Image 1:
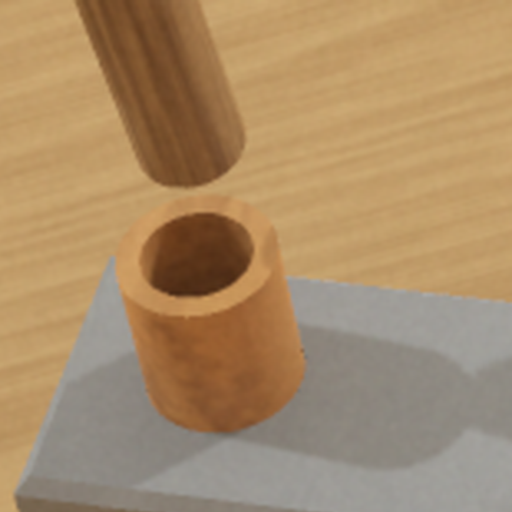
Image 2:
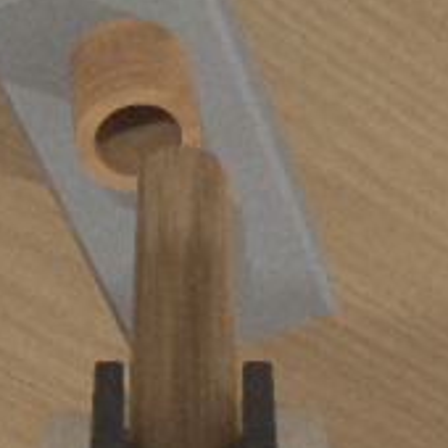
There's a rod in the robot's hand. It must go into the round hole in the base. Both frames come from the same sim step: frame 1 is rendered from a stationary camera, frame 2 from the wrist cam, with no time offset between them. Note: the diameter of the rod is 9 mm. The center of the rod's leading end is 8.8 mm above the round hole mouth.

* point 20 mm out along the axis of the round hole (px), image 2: [159, 270]

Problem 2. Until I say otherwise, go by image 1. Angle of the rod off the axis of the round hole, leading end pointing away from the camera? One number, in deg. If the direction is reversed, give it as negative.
5

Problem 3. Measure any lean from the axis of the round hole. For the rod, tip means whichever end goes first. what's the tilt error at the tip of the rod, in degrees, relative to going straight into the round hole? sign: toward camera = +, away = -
-5°
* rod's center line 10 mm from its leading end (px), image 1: [160, 62]
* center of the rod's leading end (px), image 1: [191, 143]
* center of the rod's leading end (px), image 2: [182, 181]
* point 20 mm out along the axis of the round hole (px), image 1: [152, 74]
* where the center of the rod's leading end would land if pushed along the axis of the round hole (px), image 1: [210, 221]
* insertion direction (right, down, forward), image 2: [-0.12, -0.47, 0.87]
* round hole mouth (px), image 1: [196, 255]
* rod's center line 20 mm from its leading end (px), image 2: [182, 327]
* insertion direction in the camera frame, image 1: [0.08, 0.58, 0.81]
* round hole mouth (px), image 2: [138, 140]

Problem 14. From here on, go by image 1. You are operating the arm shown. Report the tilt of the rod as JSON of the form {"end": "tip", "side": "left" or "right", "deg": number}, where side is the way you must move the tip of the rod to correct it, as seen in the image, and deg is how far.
{"end": "tip", "side": "left", "deg": 5}

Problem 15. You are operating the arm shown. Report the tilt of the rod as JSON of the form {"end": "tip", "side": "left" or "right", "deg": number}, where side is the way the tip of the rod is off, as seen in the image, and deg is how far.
{"end": "tip", "side": "right", "deg": 5}
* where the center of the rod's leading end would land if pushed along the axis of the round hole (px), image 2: [171, 128]

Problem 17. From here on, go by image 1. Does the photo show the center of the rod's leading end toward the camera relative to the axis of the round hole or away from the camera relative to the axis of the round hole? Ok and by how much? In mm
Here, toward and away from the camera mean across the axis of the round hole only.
3 mm away
